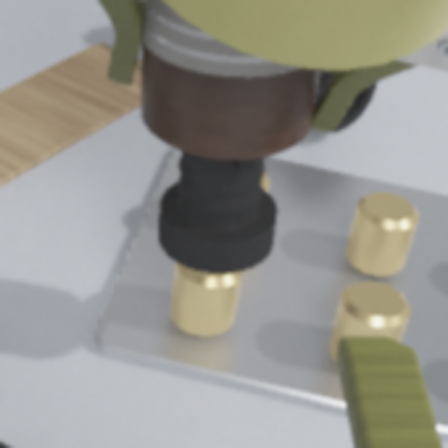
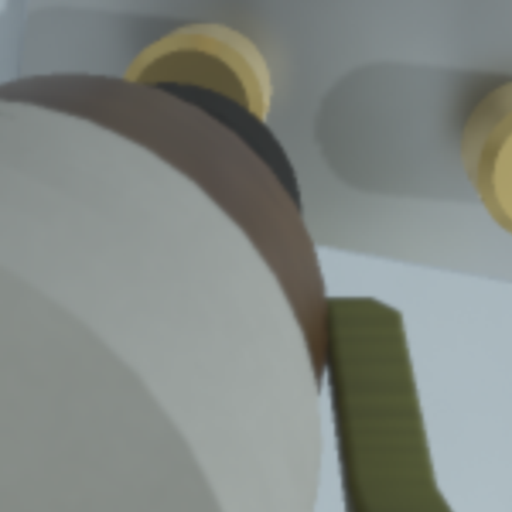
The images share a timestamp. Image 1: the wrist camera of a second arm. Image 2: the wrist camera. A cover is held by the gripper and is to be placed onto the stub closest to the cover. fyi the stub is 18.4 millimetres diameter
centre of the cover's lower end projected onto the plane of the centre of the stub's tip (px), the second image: [187, 185]

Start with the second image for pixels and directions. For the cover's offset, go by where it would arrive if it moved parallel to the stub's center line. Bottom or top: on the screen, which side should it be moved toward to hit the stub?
top

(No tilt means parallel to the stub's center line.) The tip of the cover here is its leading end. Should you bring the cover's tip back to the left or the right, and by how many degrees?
The left, 4°

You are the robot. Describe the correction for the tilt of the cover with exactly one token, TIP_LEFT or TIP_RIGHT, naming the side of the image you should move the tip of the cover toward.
TIP_LEFT
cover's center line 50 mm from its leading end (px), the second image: [29, 382]
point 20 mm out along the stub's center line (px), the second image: [166, 138]
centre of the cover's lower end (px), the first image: [215, 238]
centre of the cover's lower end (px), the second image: [171, 212]
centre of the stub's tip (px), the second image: [188, 110]

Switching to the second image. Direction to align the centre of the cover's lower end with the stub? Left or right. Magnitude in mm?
right, 0.2 mm
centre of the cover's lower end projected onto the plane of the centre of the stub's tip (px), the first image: [208, 282]
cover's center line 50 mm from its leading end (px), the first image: [230, 61]
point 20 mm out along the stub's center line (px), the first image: [220, 200]
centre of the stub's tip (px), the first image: [210, 260]
